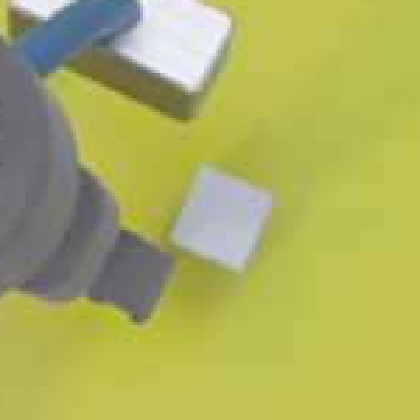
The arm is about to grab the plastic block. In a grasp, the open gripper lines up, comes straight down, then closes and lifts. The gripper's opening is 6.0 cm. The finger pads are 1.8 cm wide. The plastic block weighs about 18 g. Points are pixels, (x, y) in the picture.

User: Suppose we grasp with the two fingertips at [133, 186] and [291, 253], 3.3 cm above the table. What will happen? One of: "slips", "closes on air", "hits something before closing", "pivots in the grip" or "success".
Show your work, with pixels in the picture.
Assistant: Way in: clear.
Between the pads: nothing. They close 0.7 cm short of it.
Answer: closes on air
